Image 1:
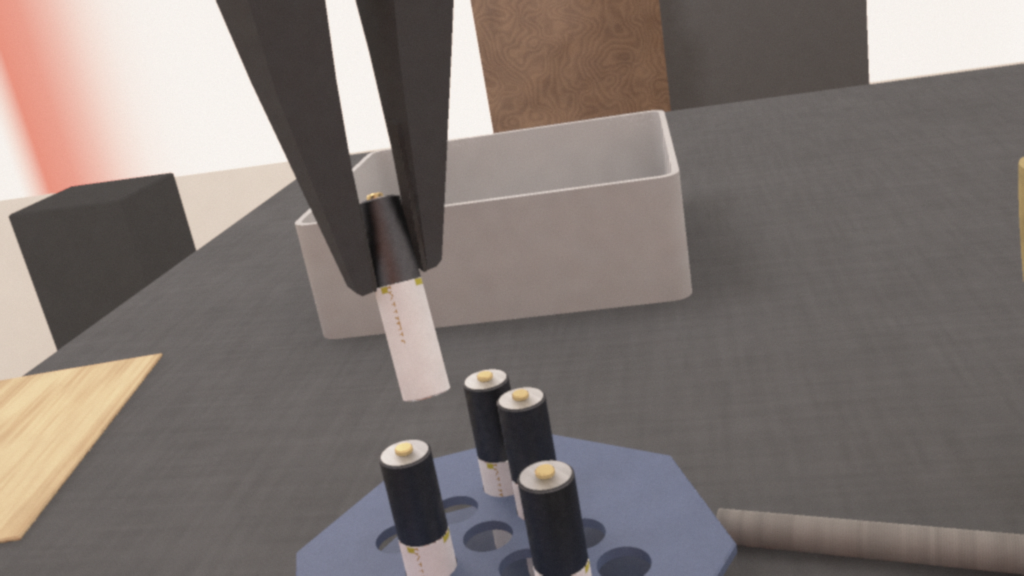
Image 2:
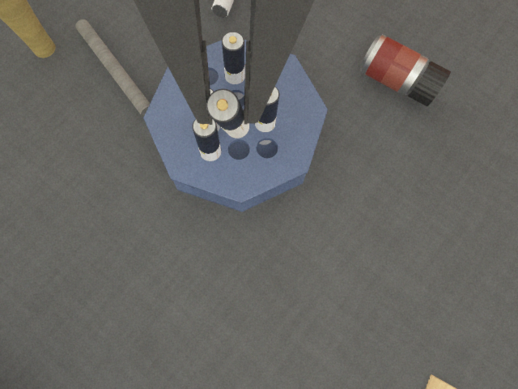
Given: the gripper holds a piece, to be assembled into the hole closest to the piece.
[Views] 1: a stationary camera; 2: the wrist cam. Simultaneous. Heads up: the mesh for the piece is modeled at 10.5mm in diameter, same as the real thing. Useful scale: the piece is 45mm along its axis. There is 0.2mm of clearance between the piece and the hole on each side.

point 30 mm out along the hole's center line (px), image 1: (429, 392)
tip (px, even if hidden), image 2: (237, 126)
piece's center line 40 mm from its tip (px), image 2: (224, 107)
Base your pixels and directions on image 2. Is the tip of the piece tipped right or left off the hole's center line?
right
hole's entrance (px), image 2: (238, 149)
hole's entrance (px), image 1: (454, 509)
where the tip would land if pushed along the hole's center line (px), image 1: (451, 507)
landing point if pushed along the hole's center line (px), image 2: (238, 152)
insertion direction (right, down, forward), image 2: [-0.03, 0.28, 0.96]
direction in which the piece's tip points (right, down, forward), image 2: [0.05, -0.03, 1.00]
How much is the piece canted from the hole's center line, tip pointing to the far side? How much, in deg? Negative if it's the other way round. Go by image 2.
18
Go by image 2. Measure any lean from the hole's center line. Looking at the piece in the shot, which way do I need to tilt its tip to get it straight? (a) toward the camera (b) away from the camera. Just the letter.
a
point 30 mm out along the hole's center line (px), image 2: (237, 121)
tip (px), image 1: (427, 395)
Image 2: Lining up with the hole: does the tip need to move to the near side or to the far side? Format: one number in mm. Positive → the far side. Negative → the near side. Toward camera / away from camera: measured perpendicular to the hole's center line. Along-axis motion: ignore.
1.5
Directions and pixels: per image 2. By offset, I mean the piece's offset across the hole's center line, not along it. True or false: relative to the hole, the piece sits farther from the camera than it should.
False
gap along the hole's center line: 28.8 mm
